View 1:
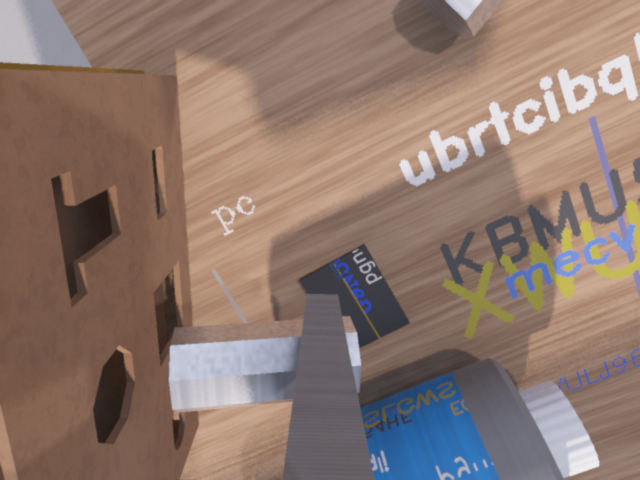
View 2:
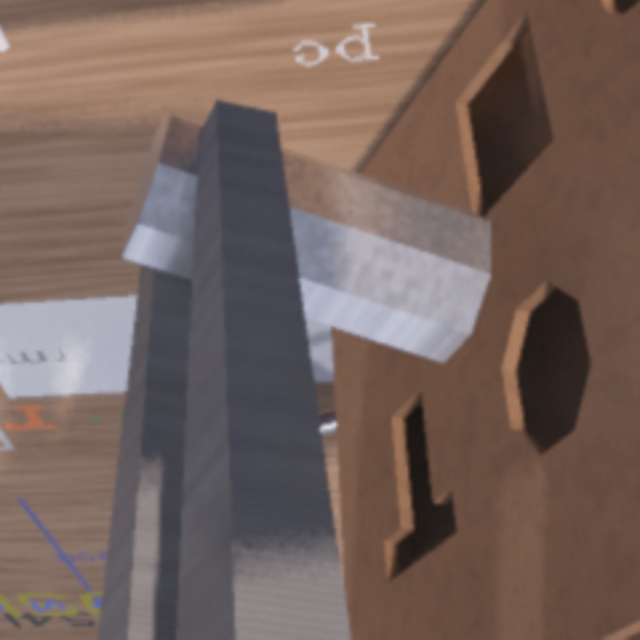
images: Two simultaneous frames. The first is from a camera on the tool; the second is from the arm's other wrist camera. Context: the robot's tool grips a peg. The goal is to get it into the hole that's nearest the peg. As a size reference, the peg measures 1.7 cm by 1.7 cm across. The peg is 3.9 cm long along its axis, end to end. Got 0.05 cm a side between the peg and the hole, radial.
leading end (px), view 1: [176, 369]
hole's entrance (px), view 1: [116, 394]
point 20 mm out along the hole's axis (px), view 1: [216, 397]
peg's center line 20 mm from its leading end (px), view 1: [268, 362]
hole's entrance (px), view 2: [543, 366]
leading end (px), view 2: [458, 285]
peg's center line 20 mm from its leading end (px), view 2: [299, 232]
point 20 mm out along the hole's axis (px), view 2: [382, 336]
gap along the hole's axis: 10 mm
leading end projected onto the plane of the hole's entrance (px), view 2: [531, 299]
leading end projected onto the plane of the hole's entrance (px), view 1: [132, 368]
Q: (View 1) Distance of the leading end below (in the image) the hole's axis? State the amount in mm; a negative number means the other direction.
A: -5
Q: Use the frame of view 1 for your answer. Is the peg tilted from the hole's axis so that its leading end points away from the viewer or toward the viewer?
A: toward
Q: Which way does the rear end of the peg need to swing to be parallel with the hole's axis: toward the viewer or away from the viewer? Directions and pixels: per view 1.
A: toward
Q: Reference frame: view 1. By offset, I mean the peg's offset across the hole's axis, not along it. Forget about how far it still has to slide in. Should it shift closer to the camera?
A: Yes
